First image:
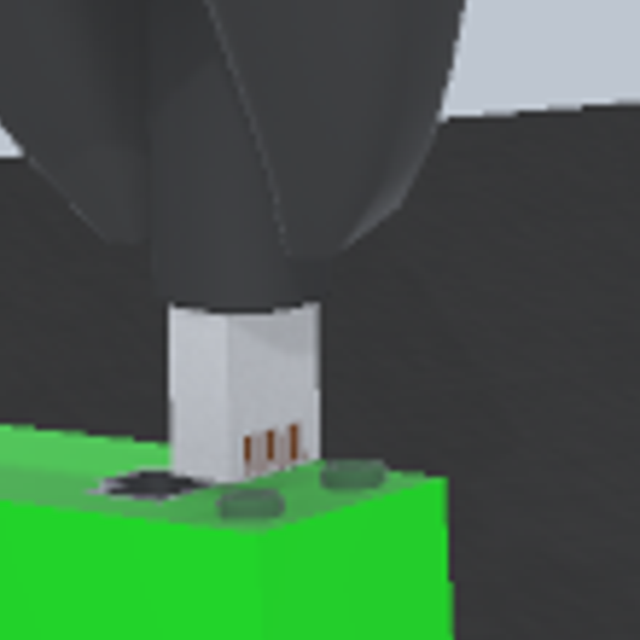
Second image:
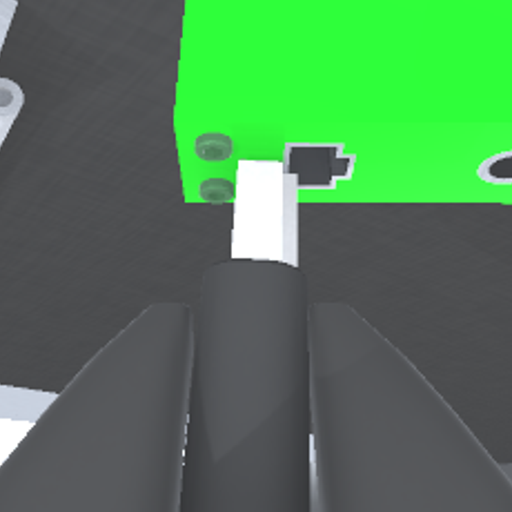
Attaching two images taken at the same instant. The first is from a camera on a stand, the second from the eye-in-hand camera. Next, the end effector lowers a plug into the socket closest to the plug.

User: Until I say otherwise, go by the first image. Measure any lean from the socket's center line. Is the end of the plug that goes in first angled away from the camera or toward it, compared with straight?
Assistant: away
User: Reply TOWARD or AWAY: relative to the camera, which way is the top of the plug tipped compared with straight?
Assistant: TOWARD
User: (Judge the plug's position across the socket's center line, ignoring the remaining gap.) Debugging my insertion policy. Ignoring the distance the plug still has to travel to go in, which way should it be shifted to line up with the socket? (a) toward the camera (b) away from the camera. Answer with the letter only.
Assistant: b
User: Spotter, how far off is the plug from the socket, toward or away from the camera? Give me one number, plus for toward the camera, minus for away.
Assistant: +5.1 mm
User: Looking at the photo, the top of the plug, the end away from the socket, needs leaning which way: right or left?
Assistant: left
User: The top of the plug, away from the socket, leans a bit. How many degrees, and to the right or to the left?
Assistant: 2° to the right
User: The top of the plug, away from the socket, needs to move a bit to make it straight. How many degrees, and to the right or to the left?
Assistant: 2° to the left
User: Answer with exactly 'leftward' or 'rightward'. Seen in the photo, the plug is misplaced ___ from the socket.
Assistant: rightward
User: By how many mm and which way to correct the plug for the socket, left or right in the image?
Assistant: 6.1 mm left
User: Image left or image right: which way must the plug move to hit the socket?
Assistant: Image left
